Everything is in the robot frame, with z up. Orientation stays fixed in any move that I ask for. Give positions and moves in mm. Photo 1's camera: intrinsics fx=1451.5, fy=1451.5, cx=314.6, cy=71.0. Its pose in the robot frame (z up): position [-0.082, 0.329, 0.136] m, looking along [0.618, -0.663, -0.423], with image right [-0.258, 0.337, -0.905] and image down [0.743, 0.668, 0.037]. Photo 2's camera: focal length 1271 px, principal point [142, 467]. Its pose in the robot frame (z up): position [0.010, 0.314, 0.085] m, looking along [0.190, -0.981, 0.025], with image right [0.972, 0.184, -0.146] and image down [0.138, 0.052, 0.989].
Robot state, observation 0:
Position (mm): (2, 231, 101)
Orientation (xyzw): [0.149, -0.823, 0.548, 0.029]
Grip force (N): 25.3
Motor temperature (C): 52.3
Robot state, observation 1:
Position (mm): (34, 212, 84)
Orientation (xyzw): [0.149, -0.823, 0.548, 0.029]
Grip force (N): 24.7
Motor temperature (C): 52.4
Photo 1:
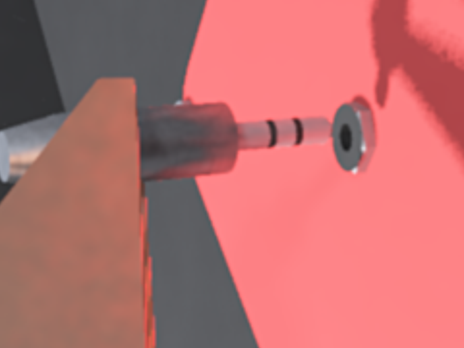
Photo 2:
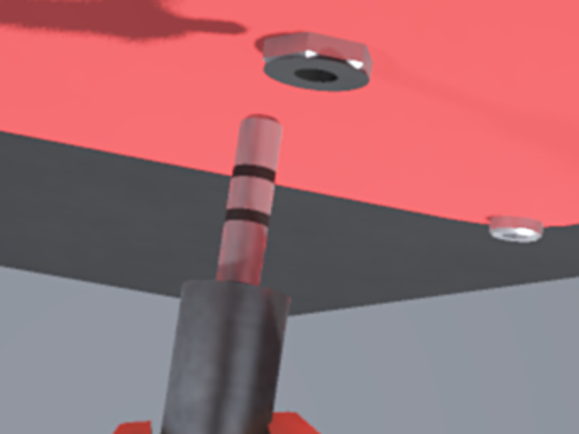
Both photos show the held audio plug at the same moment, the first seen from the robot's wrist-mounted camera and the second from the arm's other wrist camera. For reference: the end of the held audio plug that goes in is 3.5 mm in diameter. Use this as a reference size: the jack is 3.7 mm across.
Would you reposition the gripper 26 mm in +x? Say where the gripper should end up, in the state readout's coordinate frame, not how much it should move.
(60, 212, 84)
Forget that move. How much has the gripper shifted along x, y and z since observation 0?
(32, -19, -17)
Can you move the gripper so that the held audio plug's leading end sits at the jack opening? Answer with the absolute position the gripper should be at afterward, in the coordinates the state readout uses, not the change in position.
(39, 209, 79)
